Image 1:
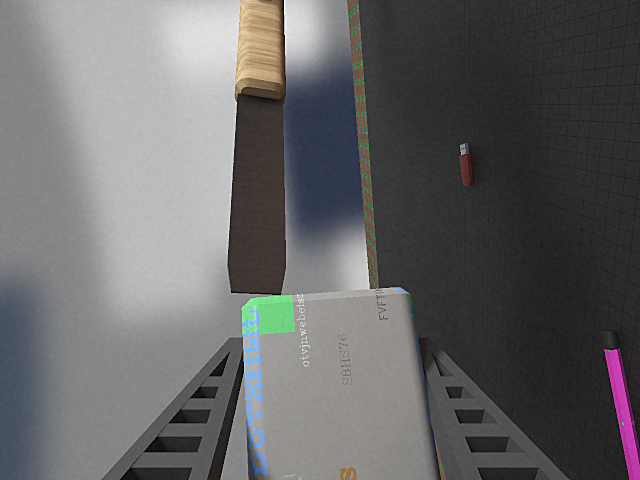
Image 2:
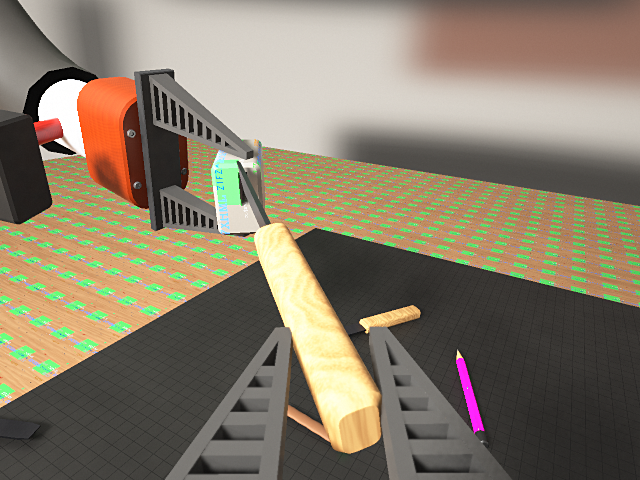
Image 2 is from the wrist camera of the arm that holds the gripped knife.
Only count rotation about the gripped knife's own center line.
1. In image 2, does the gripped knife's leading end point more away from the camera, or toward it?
Away
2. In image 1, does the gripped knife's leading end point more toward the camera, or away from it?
Toward
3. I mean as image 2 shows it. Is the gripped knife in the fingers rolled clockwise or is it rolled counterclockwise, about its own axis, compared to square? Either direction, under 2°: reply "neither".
Counterclockwise
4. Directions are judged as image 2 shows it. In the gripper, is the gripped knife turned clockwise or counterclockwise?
Counterclockwise
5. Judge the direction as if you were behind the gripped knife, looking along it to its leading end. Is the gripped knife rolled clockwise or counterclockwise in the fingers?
Counterclockwise
